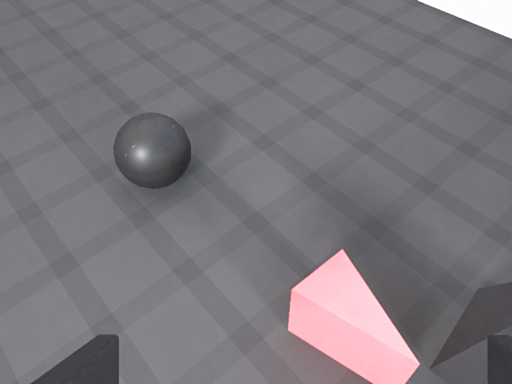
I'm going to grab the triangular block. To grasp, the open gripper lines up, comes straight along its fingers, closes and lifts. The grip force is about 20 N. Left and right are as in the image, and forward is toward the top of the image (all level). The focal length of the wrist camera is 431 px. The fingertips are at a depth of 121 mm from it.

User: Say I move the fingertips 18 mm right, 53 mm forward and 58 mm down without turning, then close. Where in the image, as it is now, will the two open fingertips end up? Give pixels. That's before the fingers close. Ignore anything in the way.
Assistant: [214, 297] and [438, 297]

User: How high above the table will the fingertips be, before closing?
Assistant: 28 mm

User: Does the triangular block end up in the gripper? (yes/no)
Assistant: yes

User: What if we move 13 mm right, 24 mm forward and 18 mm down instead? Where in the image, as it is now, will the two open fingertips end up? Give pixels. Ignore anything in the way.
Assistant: [183, 319] and [481, 319]
